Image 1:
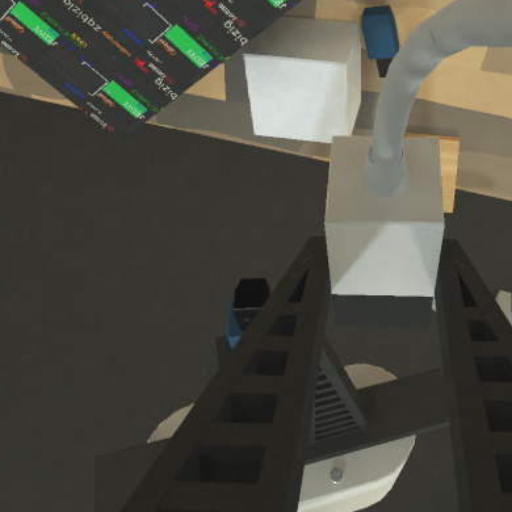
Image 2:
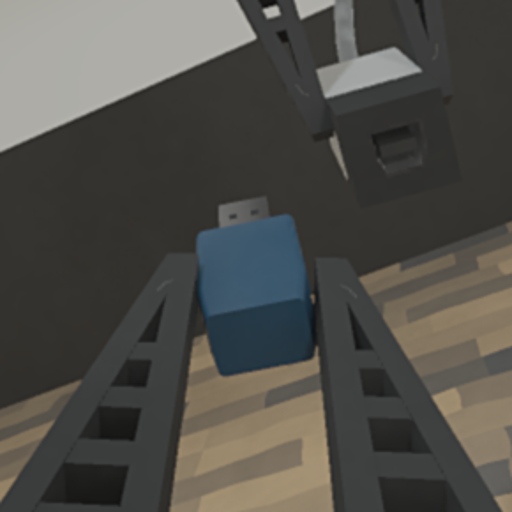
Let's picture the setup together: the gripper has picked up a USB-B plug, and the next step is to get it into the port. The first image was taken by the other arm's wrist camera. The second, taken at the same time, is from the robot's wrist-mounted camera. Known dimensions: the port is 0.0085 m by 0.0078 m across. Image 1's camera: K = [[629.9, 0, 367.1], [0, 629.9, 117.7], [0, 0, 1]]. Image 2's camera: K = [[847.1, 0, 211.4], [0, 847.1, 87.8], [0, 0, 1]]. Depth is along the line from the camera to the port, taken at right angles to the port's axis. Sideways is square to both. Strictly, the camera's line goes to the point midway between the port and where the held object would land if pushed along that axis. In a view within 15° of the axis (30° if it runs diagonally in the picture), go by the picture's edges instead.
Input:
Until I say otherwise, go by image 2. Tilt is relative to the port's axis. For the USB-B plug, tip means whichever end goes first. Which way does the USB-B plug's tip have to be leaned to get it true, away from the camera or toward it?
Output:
Away
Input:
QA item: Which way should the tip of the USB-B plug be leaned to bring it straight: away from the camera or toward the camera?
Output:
The tip should be leaned 2° away from the camera.
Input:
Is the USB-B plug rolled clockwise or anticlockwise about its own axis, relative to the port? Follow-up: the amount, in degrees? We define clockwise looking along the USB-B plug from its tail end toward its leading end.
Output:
clockwise, 4 deg
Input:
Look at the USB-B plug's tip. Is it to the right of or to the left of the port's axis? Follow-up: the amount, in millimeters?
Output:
left, 28.6 mm
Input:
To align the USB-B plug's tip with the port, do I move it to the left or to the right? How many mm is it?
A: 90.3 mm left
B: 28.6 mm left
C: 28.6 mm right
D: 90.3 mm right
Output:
C
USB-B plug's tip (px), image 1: (251, 293)
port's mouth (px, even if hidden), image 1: (382, 285)
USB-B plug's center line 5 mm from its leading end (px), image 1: (255, 302)
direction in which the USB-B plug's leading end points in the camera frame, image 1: [-0.01, -0.64, -0.77]
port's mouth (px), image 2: (399, 148)
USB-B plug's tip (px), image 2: (246, 220)
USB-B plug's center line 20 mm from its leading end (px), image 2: (253, 278)
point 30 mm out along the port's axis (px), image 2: (446, 212)
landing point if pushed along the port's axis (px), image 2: (244, 201)
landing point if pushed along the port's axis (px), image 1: (246, 274)
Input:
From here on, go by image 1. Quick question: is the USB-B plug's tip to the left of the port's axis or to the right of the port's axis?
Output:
left
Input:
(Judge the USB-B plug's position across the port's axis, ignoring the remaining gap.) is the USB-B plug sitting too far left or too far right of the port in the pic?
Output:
too far left
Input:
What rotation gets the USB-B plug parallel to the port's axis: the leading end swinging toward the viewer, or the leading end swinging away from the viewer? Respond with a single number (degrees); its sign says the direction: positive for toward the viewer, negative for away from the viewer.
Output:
-2
